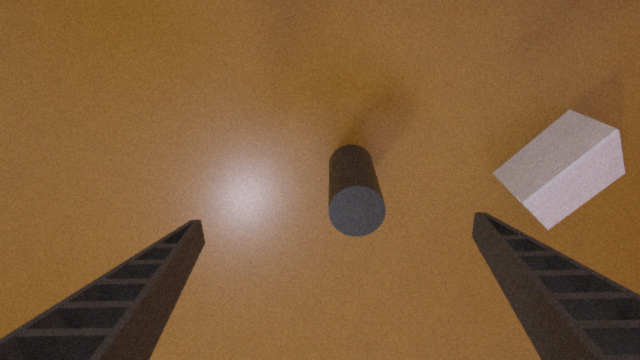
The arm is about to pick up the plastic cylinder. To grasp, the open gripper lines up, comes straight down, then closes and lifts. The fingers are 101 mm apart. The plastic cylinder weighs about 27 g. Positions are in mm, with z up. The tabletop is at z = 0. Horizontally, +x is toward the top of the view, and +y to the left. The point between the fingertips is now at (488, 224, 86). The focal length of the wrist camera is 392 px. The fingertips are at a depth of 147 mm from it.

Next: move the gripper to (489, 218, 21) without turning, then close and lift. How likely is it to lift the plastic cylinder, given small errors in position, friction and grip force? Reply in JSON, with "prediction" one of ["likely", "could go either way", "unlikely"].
{"prediction": "could go either way"}
